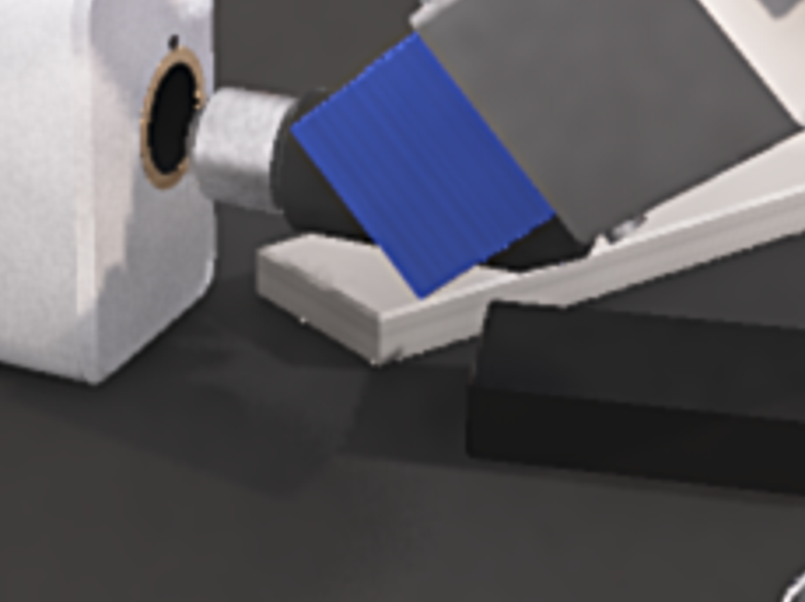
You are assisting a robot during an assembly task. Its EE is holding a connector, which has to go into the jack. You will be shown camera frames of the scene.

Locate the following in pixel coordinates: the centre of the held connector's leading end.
(204, 141)
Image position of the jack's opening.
(173, 118)
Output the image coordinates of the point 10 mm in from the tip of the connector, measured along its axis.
(279, 154)
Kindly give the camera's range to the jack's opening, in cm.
29.1 cm
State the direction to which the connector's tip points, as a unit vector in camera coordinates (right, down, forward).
[-0.86, -0.10, 0.50]
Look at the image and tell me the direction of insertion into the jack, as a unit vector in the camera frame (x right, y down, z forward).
[-0.86, -0.10, 0.50]
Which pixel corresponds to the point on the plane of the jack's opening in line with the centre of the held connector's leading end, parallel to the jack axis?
(163, 133)
